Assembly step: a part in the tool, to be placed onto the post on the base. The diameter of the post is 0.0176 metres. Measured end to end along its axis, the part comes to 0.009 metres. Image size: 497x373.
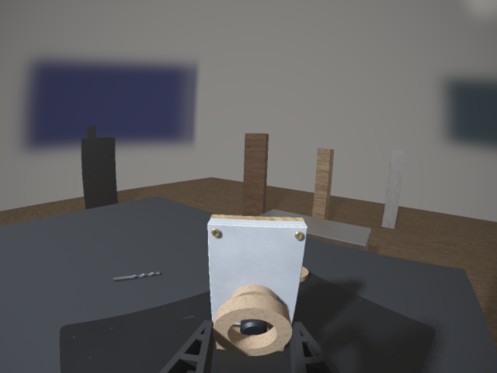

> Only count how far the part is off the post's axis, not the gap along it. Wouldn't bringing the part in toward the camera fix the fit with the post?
No
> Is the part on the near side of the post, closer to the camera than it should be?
Yes
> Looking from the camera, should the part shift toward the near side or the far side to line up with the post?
Far side
